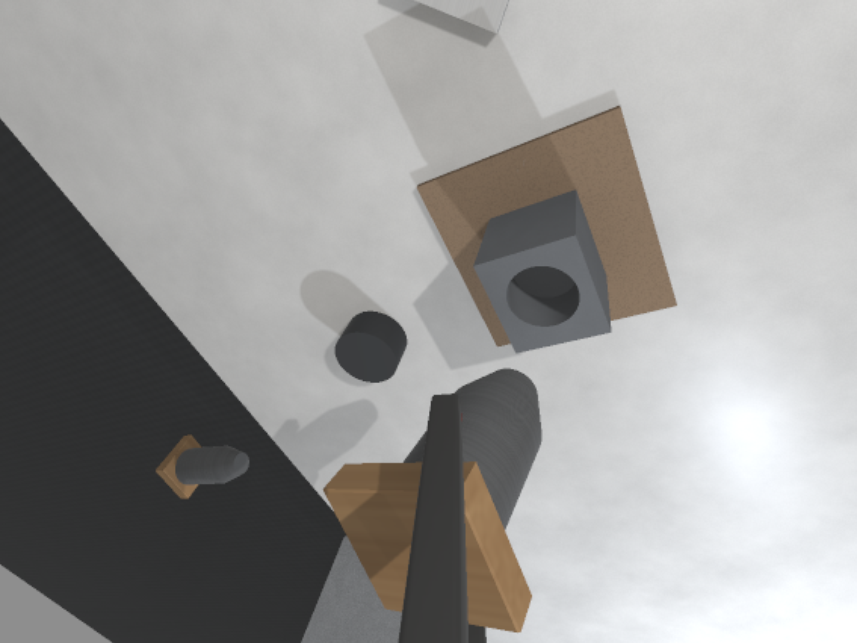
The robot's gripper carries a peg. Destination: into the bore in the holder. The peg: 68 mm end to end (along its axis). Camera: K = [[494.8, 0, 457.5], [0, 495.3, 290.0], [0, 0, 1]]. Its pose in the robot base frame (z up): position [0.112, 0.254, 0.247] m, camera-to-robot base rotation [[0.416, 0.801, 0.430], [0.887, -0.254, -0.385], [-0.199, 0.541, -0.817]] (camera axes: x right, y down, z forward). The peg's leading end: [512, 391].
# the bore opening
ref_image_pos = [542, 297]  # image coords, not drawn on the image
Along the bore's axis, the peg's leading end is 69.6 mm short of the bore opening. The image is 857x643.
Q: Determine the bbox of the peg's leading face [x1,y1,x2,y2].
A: [487, 368, 537, 413]

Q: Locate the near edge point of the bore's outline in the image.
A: [546, 266]

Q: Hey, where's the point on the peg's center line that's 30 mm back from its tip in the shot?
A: [479, 449]

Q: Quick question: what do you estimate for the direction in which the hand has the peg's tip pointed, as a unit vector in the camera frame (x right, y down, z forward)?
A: [0.41, -0.39, 0.83]

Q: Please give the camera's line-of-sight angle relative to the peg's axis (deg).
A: 40 degrees

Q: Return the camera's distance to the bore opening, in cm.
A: 23.0 cm

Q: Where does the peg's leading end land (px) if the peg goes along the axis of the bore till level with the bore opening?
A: [529, 282]

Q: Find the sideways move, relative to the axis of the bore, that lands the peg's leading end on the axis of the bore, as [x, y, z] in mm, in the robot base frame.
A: [9.5, 2.9, 0.0]

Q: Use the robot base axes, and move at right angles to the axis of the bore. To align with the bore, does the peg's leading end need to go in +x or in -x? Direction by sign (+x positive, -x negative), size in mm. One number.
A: 9.5

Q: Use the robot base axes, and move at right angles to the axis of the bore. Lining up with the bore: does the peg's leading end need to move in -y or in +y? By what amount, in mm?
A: +y, 2.9 mm

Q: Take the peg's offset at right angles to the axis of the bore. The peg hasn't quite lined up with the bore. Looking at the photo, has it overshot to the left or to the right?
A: It has overshot to the left.

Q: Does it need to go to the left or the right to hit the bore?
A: right

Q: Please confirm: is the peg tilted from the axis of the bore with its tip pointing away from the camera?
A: yes

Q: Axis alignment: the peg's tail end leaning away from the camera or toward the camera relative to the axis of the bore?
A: toward

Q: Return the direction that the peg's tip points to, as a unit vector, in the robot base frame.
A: [0.21, 0.14, -0.97]

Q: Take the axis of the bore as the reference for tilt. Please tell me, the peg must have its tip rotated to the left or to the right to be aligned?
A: To the left.

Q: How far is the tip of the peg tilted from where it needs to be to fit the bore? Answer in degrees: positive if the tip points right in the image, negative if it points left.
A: +13°

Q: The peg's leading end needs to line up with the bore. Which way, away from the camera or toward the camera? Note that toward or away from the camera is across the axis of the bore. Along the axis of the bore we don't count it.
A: away

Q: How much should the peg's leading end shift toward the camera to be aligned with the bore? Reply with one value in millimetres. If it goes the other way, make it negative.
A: -7.2
